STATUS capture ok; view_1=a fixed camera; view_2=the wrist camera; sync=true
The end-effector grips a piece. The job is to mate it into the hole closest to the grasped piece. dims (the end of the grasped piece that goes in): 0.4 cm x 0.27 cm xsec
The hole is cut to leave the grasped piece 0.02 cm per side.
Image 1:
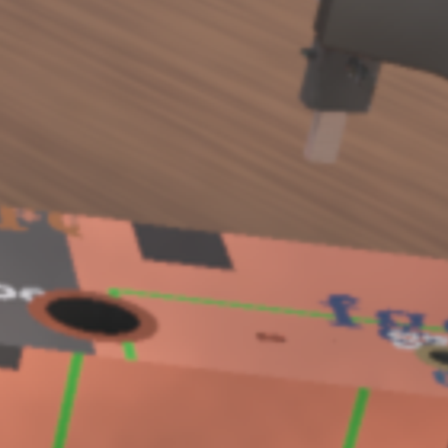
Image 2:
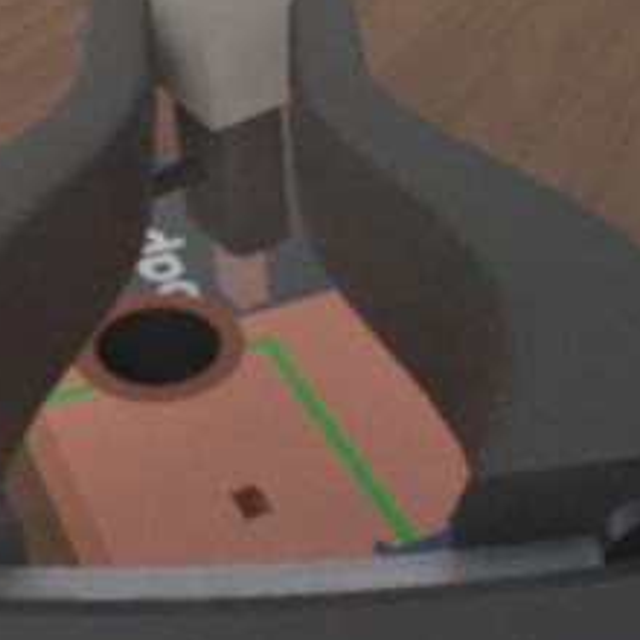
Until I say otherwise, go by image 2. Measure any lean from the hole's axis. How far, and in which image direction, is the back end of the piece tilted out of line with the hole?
2° to the left
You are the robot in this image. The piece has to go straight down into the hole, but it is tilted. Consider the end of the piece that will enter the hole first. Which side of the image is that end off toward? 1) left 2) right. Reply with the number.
2
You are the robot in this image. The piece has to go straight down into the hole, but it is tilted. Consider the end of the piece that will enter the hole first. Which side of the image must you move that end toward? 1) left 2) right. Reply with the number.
1
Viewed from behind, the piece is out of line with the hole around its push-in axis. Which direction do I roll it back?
Clockwise
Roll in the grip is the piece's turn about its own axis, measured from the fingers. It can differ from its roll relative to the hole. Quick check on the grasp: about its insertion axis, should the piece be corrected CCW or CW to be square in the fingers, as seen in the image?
CW
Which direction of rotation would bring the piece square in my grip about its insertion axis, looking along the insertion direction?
Clockwise
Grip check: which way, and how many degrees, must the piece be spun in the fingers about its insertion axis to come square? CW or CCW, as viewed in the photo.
CW 30°
